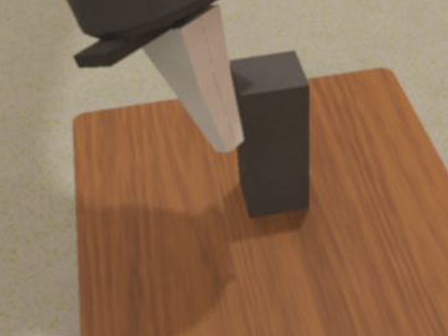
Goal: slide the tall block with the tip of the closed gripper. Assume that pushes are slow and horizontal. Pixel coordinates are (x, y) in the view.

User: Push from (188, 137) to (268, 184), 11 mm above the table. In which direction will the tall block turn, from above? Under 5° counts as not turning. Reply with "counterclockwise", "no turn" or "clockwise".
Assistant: counterclockwise
